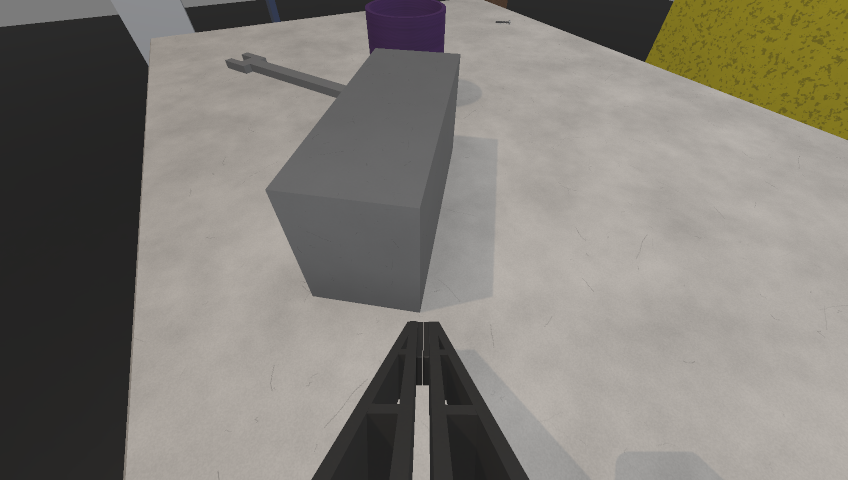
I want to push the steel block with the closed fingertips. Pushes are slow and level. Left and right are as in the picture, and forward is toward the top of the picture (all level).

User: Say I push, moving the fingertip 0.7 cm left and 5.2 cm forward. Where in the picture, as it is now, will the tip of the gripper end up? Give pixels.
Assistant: [410, 240]

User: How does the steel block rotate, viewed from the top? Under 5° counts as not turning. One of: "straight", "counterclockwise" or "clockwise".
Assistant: straight

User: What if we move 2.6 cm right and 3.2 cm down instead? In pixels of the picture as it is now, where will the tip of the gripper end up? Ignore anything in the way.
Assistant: [477, 364]

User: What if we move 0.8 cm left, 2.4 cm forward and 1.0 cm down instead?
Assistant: [407, 296]

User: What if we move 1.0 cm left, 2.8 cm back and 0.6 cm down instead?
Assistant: [395, 410]
